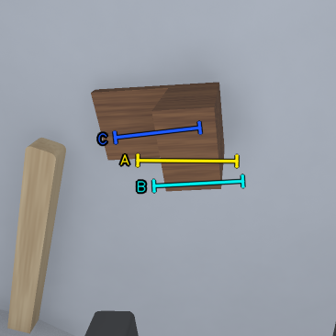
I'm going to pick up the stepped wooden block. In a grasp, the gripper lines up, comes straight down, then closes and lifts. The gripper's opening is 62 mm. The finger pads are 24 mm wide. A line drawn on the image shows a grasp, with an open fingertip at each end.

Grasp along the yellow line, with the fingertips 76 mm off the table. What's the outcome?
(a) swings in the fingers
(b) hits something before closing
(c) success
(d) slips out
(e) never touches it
e
